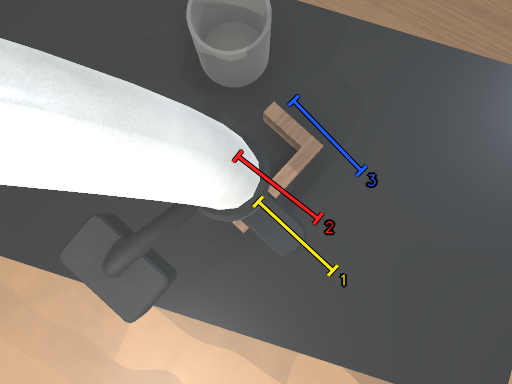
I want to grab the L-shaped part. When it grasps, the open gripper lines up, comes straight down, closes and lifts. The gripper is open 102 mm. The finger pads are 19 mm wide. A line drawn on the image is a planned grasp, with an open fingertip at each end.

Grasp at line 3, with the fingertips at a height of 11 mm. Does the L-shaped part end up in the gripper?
No
